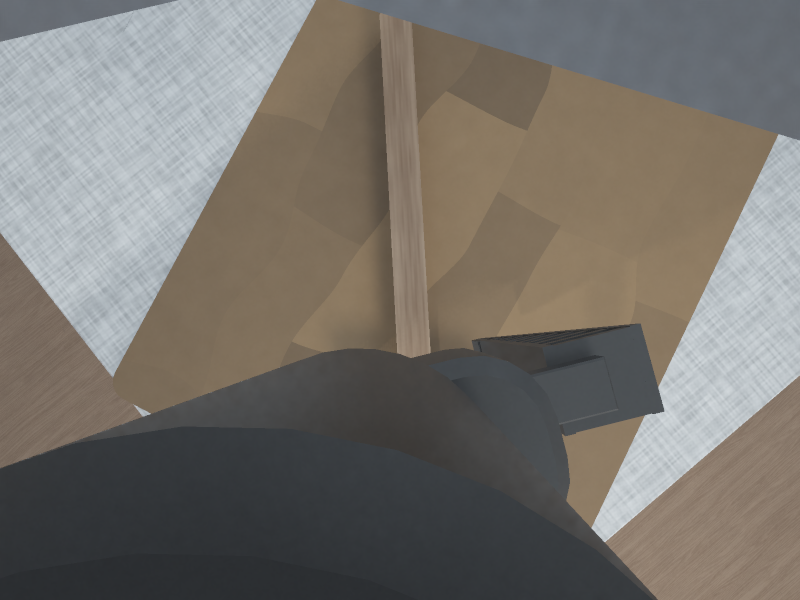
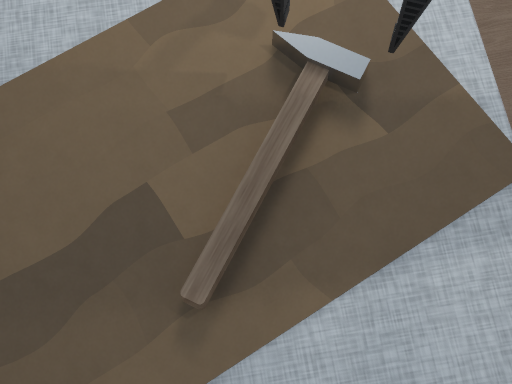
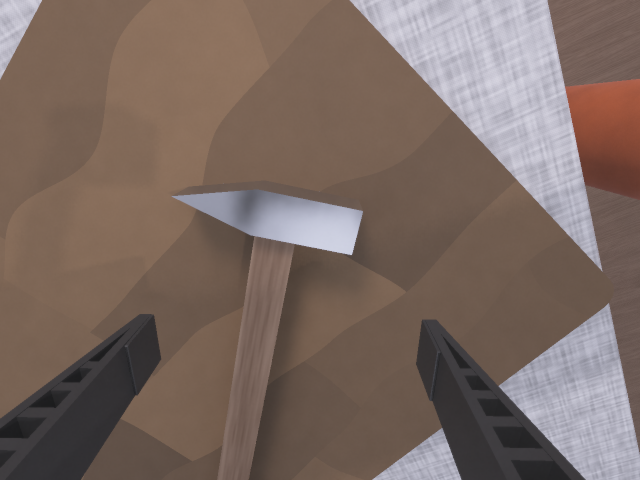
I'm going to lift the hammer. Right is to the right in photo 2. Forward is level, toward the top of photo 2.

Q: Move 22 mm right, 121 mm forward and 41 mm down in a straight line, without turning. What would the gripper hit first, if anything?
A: Nothing
